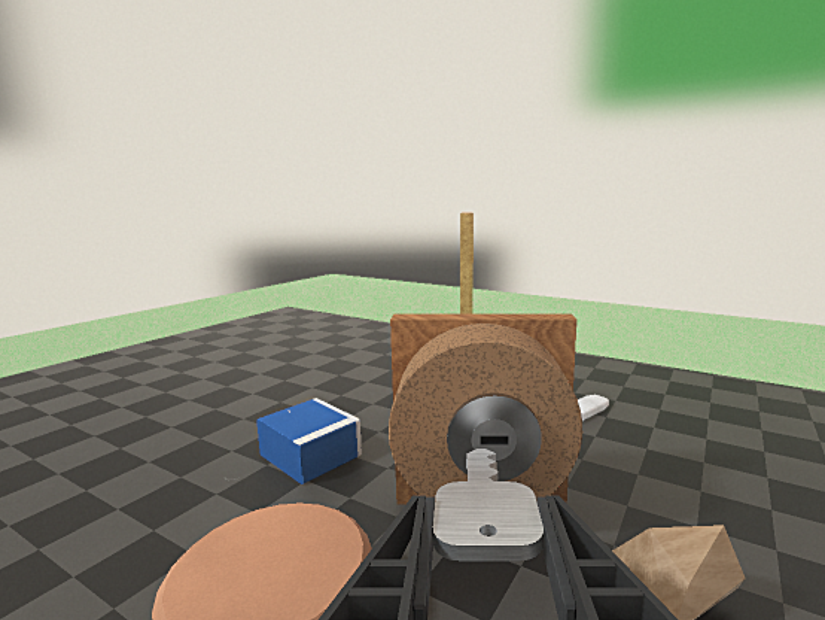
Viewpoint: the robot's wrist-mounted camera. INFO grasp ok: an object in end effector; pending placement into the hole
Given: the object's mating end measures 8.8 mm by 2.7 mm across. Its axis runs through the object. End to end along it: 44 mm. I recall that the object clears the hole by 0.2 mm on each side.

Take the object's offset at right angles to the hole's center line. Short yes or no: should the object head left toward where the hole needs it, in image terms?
No

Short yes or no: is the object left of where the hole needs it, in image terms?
Yes

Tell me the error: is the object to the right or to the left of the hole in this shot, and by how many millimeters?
To the left, 4.4 millimeters

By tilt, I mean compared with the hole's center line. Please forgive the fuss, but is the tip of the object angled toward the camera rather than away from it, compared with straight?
No

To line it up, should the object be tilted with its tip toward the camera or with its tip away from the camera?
Tilt it 3° with its tip toward the camera.

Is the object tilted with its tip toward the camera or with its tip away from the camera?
It's tilted 3° with its tip away from the camera.

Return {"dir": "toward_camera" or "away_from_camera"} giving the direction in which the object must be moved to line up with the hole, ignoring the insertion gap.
{"dir": "away_from_camera"}

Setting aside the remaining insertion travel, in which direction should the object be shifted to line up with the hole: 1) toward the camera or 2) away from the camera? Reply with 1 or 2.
2
